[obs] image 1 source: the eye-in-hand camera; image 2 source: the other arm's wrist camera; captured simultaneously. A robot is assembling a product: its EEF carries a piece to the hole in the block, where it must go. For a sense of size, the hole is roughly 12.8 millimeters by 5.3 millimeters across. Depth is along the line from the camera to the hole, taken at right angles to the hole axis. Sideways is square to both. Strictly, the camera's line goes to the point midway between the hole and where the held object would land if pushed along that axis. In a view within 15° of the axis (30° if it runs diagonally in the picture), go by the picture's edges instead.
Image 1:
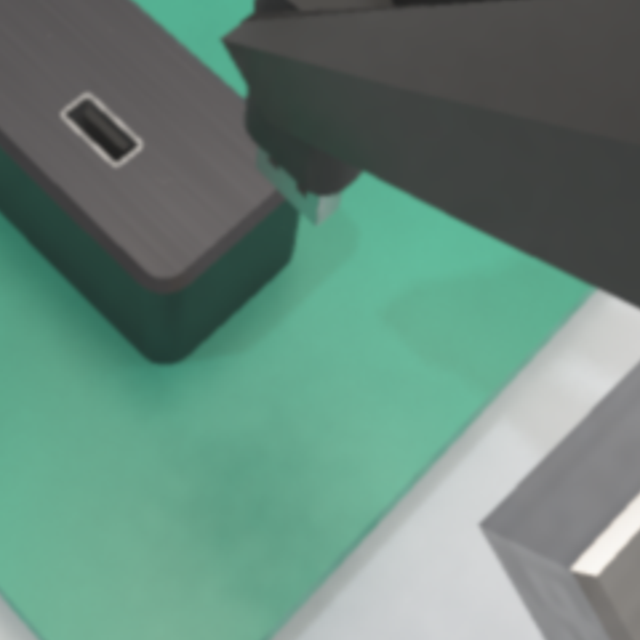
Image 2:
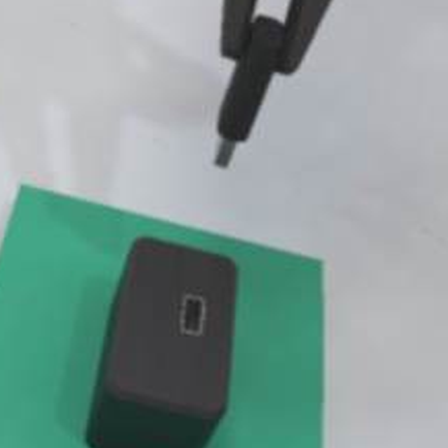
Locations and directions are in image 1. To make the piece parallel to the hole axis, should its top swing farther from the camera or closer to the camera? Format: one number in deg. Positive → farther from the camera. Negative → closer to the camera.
0

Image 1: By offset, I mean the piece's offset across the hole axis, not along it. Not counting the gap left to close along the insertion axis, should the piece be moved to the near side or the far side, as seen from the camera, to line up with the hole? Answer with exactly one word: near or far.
far

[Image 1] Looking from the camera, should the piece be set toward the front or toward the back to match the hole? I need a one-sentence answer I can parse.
It should be set toward the back.

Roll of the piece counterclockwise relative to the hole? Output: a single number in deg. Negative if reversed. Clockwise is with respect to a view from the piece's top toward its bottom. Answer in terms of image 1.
-3

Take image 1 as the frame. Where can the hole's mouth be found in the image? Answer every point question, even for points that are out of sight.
(101, 129)

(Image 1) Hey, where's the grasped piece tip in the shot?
(297, 187)

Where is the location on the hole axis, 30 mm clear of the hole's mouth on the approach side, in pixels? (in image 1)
(92, 23)

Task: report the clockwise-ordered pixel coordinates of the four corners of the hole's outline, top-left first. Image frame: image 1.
(62, 114), (87, 95), (141, 145), (116, 165)

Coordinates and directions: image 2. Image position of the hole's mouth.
(193, 314)

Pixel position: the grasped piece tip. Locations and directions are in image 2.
(221, 154)

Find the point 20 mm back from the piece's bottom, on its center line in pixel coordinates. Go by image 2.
(241, 103)

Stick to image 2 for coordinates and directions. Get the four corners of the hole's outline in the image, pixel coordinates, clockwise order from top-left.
(186, 296), (203, 300), (199, 334), (182, 329)

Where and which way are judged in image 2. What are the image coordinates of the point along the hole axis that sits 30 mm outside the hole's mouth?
(223, 246)

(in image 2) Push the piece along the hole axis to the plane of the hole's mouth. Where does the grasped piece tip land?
(195, 222)

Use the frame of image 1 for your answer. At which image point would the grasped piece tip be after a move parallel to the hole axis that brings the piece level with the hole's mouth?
(282, 278)
